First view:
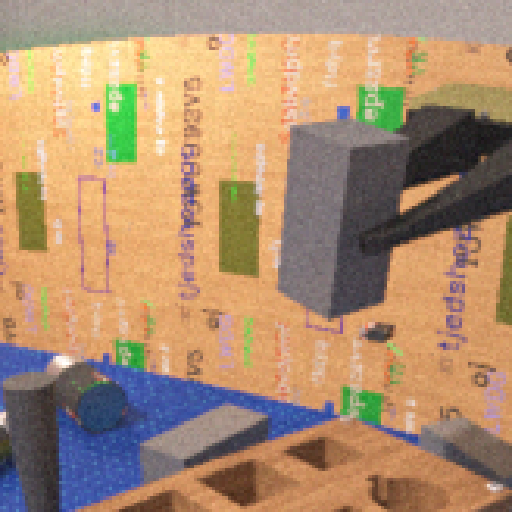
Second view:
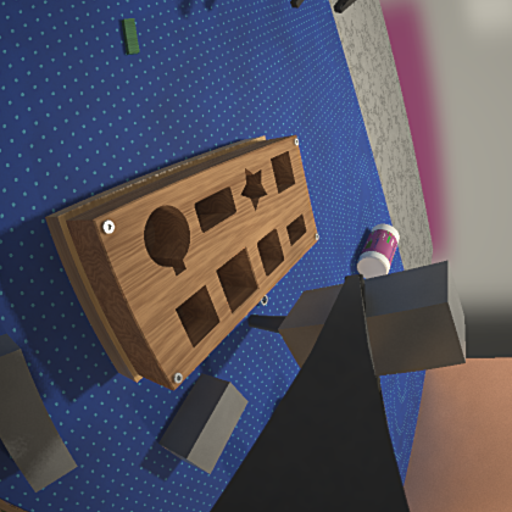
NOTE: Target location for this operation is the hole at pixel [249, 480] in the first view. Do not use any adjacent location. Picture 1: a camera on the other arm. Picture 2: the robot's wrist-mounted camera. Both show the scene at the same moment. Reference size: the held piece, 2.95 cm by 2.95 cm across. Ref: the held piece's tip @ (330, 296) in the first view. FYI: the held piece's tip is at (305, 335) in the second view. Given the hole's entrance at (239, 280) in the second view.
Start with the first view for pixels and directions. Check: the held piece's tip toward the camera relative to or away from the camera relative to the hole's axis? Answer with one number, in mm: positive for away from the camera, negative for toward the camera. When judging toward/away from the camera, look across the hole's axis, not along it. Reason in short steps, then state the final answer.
The first view: leading end at (330, 296), hole at (249, 480)
The second view: leading end at (305, 335), hole at (239, 280)
Let g be the gap along the axis, d the offset away from the first view's camera, and s the offset to the right in the first view
s ≈ 29.3 mm
In the first view it looks 71.6 mm out along the axis: 0.89 g + 0.45 d - 0.02 s = 71.6
In the second view it looks 22.7 mm across the axis (down is positive): 0.99 d - 0.15 s = 22.7
Solving: g = 67.3 mm, d = 27.4 mm
=> 27.4

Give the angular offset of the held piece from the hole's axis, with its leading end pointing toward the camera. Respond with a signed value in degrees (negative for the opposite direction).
-12
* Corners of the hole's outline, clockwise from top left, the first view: (194, 478), (255, 456), (304, 482), (243, 506)
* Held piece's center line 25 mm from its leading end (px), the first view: (337, 238)
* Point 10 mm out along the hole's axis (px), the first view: (249, 457)
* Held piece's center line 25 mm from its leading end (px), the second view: (356, 328)
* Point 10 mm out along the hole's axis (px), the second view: (251, 281)
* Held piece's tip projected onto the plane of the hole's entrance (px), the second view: (199, 317)
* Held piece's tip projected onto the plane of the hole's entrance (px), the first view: (323, 452)

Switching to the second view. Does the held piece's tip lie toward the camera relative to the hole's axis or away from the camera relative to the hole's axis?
Toward

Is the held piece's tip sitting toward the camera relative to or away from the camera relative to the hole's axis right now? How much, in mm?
31.4 mm toward

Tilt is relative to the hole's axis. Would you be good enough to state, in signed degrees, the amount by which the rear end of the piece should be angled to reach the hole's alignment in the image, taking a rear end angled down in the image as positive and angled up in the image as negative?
+12°

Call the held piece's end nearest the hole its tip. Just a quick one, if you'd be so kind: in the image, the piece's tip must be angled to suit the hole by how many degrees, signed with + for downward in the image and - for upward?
-12°
